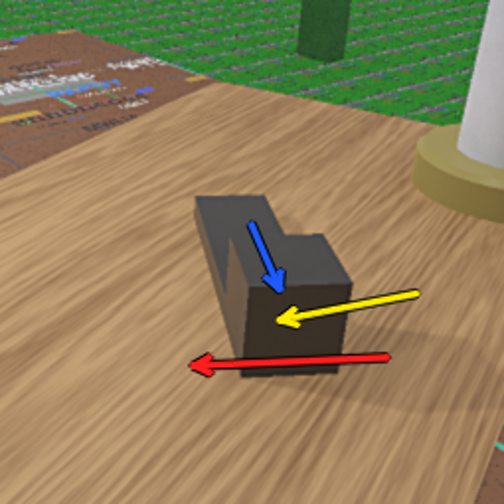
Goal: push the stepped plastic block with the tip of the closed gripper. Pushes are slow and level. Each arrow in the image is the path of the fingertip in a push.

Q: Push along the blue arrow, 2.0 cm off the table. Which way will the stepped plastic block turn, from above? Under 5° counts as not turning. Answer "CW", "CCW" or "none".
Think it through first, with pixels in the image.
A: The push goes from (251, 224) to (279, 289).
In the image, it goes mostly down.
The center of mass is at (265, 277). Projected to the push's height, it's at (266, 259).
The push's line passes through the center of mass.
Pushing down, through the center of mass, slides it with almost no turn.
Answer: none
